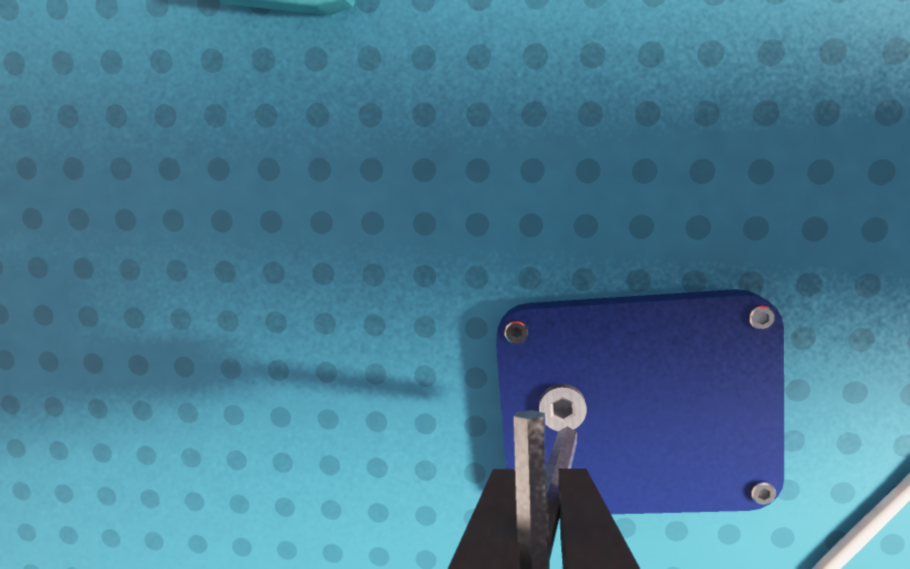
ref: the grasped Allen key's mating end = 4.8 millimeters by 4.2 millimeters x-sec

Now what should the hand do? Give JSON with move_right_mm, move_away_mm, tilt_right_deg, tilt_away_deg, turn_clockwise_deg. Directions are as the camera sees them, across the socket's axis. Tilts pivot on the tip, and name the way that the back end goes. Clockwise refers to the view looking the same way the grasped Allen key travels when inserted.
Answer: {"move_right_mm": -0.3, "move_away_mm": -0.5, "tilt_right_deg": 7, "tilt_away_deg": 8, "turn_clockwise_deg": -2}
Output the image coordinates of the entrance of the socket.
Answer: (562,409)
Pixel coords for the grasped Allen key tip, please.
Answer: (567,435)
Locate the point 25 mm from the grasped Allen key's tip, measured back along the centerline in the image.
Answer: (557,473)
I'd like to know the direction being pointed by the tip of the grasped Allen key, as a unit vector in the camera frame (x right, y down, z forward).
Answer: [0.25, -0.07, 0.97]
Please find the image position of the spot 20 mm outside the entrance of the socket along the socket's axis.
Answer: (567,442)
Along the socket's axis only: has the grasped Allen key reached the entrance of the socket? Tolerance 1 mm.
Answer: No
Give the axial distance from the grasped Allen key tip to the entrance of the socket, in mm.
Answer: 15.2 mm
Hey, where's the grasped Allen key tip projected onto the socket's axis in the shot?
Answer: (566,433)
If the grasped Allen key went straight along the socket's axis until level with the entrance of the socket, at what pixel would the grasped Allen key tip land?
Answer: (564,411)
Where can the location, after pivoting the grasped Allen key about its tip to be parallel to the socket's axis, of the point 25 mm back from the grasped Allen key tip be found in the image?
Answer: (575,488)
